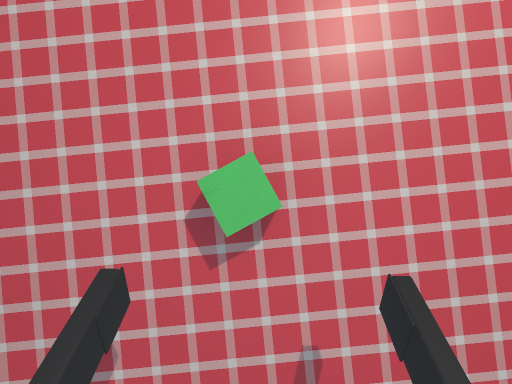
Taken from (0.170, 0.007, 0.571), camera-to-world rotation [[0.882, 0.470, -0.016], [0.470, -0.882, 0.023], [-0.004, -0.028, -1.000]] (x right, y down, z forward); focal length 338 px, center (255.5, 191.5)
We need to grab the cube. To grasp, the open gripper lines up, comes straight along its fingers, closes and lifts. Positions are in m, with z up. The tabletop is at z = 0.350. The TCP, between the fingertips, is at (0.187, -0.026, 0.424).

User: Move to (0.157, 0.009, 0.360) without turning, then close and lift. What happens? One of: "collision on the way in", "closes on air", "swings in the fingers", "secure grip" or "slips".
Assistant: secure grip

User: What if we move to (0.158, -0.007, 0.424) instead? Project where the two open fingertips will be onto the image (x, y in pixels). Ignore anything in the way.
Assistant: (90, 215) and (344, 222)

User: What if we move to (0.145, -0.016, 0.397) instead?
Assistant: (85, 215) and (300, 221)
